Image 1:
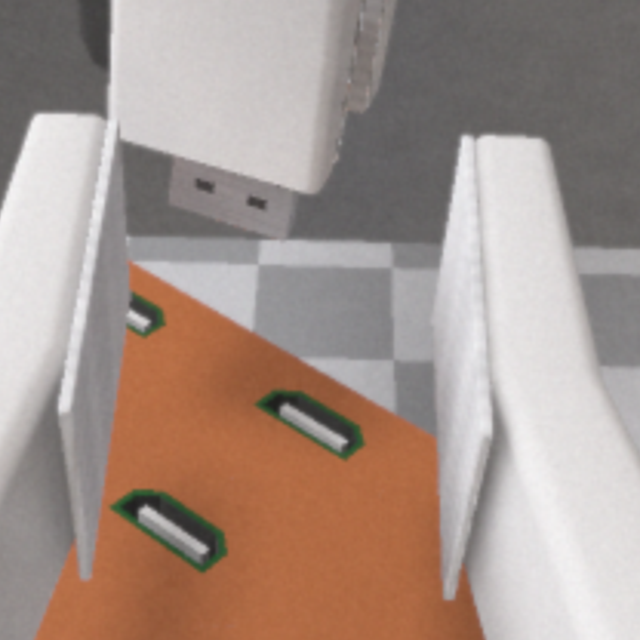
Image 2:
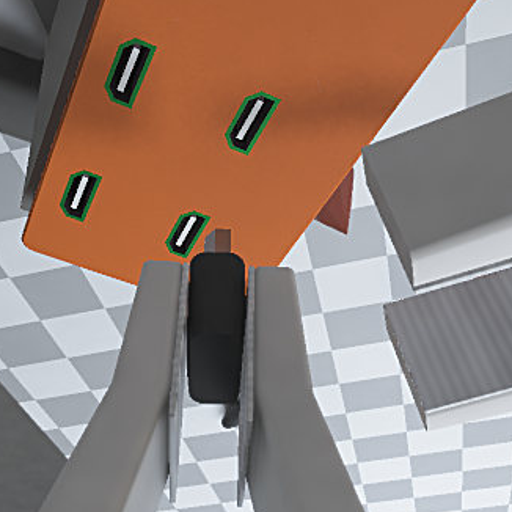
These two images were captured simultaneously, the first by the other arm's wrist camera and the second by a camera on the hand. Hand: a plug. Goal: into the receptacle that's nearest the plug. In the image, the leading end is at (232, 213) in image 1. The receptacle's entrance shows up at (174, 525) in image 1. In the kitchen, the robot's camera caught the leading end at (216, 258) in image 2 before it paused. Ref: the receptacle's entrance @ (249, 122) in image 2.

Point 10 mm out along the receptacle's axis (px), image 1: (176, 468)
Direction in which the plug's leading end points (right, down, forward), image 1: [-0.14, 0.76, 0.64]
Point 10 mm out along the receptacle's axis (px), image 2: (247, 150)
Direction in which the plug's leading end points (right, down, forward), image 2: [0.02, -0.72, 0.70]
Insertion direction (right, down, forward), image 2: [0.08, -0.78, 0.62]
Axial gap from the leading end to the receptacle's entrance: 46.7 mm
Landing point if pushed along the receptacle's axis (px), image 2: (230, 106)
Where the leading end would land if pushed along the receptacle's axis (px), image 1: (214, 510)

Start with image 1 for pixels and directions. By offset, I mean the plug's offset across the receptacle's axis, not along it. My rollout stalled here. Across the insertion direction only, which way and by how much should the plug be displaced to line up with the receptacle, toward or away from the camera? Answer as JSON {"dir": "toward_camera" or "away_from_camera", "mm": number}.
{"dir": "toward_camera", "mm": 3.0}

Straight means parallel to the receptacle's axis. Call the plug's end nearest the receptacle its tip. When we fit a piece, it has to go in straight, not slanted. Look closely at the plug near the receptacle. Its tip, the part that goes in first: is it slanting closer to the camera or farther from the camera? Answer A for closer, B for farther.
B

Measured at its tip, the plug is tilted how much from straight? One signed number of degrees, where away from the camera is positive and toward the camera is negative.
+5°

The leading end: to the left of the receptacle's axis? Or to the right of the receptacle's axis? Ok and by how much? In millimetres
5.1 mm right

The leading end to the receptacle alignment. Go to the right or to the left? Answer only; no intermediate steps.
Left

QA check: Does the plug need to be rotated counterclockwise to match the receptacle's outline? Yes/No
No

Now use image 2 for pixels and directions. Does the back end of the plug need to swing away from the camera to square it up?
Yes

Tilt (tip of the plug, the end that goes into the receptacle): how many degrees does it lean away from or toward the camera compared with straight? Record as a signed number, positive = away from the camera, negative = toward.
6°
